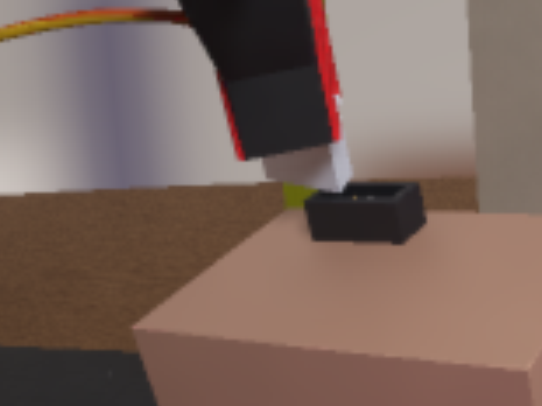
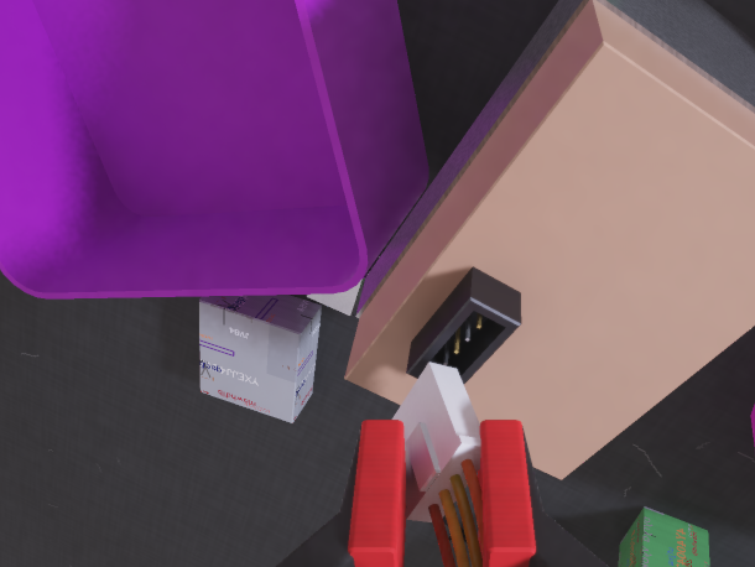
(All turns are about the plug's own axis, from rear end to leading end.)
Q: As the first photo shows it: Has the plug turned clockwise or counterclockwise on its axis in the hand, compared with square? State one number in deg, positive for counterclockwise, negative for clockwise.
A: -30

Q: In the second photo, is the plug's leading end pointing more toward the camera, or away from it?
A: away

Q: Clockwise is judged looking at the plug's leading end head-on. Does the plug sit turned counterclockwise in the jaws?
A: yes
